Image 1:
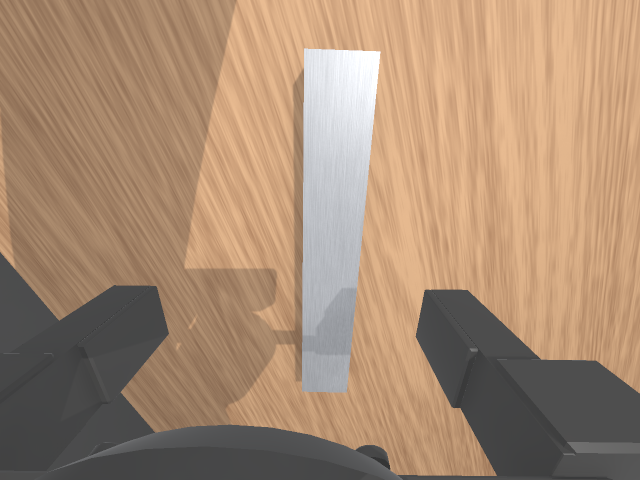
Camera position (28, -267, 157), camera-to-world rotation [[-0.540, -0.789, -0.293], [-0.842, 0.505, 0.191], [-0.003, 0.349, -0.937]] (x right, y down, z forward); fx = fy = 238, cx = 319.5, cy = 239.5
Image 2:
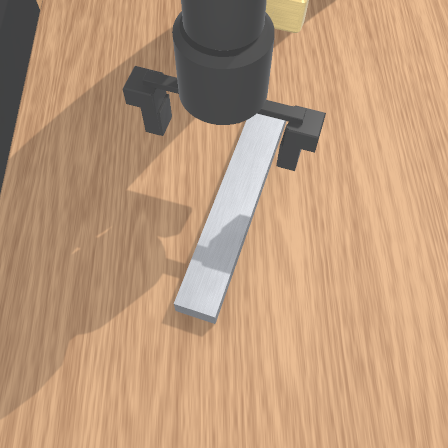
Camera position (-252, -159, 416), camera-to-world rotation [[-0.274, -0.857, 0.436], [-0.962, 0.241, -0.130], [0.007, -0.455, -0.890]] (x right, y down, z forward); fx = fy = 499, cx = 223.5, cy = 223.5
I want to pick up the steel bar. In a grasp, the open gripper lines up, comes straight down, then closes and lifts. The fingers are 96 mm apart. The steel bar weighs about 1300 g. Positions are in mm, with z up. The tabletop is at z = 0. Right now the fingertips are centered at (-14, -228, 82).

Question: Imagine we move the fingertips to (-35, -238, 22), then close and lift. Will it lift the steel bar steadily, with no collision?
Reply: No.
